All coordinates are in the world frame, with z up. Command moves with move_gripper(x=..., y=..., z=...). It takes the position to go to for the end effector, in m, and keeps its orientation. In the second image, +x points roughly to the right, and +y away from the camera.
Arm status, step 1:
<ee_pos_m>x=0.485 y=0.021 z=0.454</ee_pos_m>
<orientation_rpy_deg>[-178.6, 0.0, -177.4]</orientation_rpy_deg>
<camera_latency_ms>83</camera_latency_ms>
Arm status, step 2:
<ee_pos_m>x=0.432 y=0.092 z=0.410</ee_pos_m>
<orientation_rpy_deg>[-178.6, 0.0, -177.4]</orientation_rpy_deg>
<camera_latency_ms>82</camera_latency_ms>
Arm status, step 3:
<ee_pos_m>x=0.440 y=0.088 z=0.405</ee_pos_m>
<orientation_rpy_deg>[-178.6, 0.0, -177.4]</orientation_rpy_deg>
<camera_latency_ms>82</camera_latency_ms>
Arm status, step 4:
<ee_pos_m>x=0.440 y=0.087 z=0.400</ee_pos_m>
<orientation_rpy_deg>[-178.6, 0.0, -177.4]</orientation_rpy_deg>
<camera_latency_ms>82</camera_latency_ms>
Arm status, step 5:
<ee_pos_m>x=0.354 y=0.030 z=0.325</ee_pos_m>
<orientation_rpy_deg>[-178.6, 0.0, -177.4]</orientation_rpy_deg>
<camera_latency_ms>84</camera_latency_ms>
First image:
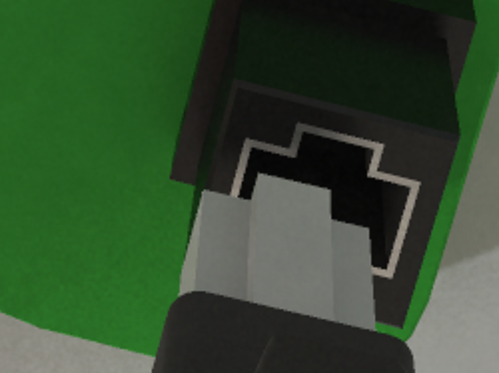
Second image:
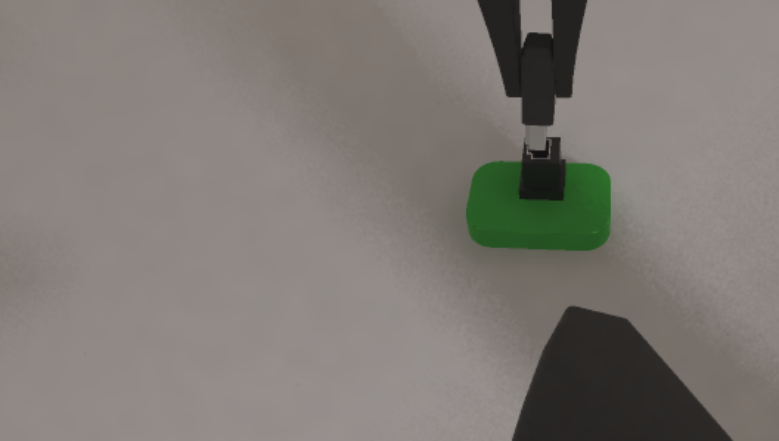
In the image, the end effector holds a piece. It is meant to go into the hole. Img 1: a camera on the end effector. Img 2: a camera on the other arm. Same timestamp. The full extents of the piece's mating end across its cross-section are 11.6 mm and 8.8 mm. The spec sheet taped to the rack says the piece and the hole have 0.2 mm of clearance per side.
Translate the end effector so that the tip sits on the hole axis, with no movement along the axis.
move_gripper(x=0.355, y=0.033, z=0.325)
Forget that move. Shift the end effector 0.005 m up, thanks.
move_gripper(x=0.354, y=0.030, z=0.330)
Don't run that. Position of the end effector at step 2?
x=0.432 y=0.092 z=0.410
